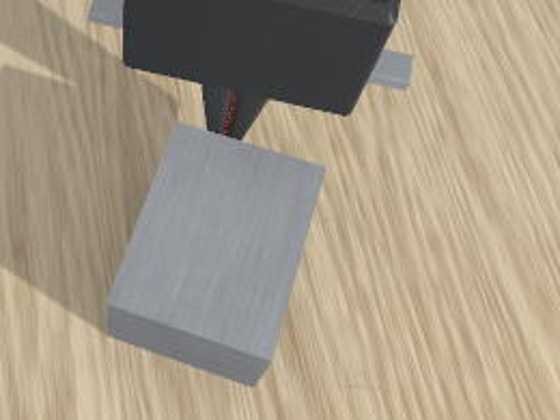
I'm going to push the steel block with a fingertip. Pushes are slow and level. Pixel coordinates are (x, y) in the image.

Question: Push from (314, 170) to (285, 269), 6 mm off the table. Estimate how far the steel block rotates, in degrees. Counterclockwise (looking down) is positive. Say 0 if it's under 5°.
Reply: -28
